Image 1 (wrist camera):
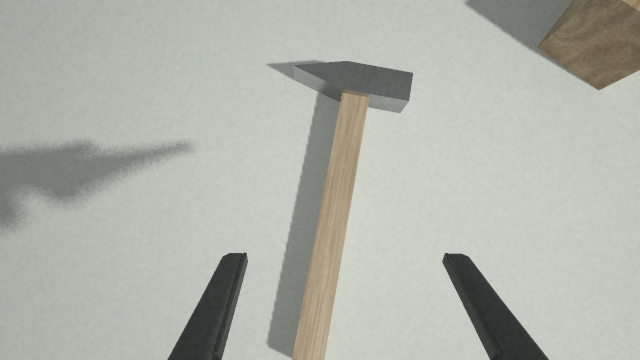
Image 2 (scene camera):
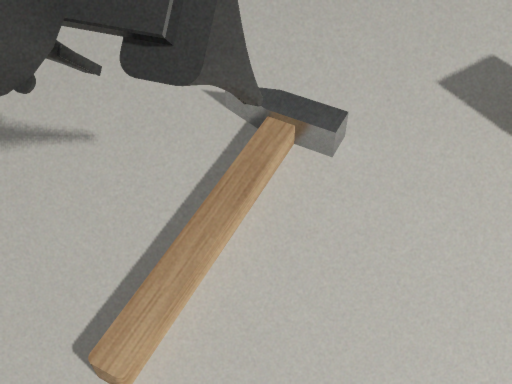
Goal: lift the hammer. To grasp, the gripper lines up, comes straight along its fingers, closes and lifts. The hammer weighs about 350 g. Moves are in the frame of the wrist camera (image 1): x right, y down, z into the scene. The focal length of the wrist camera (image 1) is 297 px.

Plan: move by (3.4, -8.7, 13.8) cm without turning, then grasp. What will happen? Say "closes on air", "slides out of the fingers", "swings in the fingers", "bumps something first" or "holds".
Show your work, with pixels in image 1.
Open fingertips: (332, 102) and (414, 103)
Their height above the table: 1.0 cm
Way in: clear.
The fingers overlap it by 1.2 cm from their tips.
Width at the pads: 5.3 cm
Once gripped, the pads press on it about 10° from head-on.
Weight: about 350 g
Center of mass: (357, 102)
The pads can hold that.
Answer: holds

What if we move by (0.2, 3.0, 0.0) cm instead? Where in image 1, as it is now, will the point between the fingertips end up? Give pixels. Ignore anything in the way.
(352, 347)
